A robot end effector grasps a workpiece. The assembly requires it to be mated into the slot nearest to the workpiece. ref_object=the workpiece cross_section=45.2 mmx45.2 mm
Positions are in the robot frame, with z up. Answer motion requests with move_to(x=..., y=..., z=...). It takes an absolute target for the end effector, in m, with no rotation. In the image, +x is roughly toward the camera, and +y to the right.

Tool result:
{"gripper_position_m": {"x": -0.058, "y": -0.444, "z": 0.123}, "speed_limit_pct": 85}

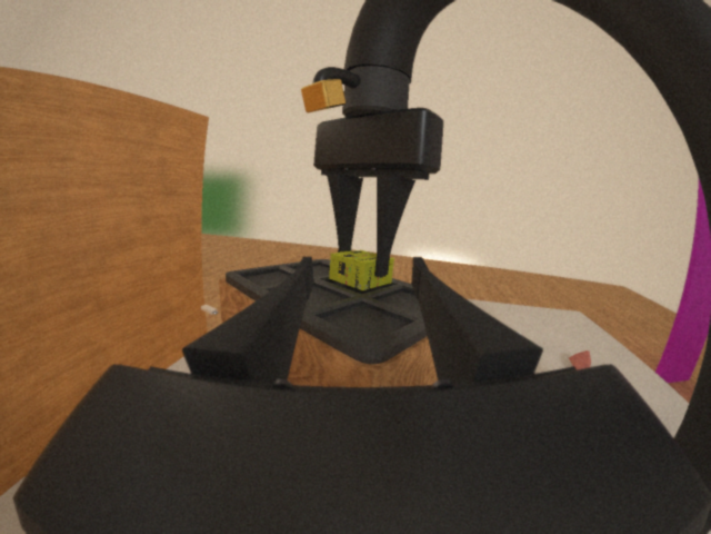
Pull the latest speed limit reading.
85%

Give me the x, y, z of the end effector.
{"x": -0.058, "y": -0.444, "z": 0.123}
